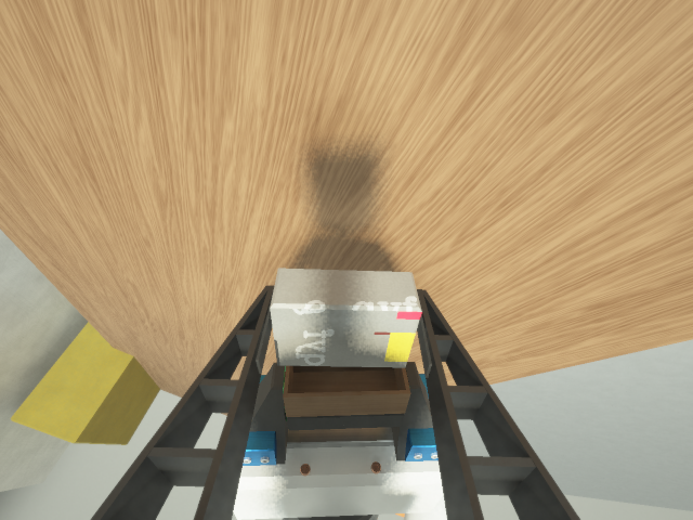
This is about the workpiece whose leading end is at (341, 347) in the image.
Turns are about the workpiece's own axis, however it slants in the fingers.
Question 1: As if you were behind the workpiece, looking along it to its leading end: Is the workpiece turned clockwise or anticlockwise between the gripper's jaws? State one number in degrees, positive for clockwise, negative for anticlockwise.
-2

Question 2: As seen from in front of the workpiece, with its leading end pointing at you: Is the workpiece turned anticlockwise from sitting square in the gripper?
no

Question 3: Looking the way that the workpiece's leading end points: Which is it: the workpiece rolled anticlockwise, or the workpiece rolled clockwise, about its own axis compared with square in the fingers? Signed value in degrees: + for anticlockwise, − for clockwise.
2

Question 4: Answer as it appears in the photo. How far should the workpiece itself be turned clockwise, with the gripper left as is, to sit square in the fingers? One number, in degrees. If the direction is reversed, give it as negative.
2
